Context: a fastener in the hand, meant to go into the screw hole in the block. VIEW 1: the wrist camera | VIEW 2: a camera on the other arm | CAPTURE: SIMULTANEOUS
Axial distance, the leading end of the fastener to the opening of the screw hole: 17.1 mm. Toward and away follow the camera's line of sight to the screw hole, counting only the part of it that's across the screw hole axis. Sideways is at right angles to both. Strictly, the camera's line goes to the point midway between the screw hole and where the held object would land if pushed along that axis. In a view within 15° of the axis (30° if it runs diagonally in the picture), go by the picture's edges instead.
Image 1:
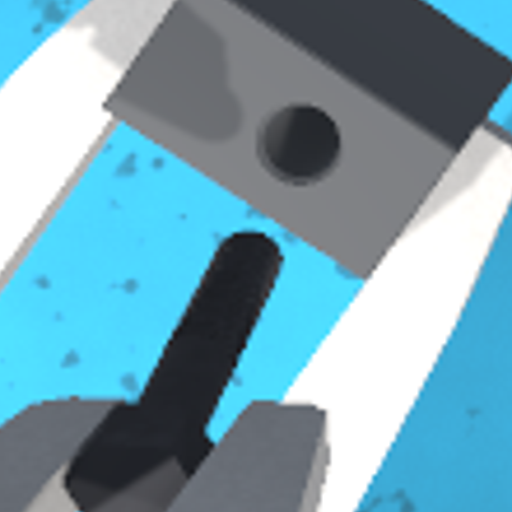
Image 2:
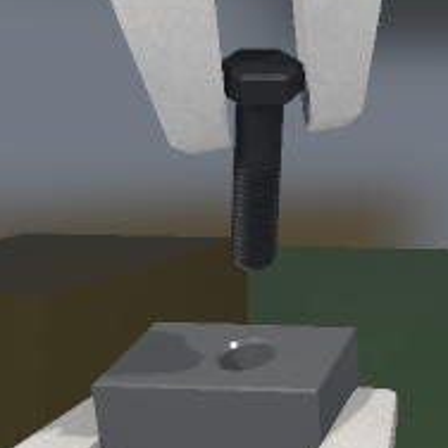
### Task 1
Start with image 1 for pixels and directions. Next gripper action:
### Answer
Swing the fastener's tail end 3.9 deg left and 10.8 deg up in the image, pivoting on its tip. Move the fastener 1.2 mm left and 4.7 mm up in the image. Then slide it straight in.
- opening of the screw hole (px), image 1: (299, 143)
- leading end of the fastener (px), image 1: (250, 257)
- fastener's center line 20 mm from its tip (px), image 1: (178, 402)
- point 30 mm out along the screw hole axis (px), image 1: (174, 266)
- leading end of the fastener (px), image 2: (253, 258)
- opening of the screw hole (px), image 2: (246, 353)
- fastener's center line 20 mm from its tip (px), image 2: (258, 131)
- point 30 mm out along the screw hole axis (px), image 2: (228, 163)
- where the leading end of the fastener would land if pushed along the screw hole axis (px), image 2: (263, 366)
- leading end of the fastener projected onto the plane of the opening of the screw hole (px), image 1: (313, 188)
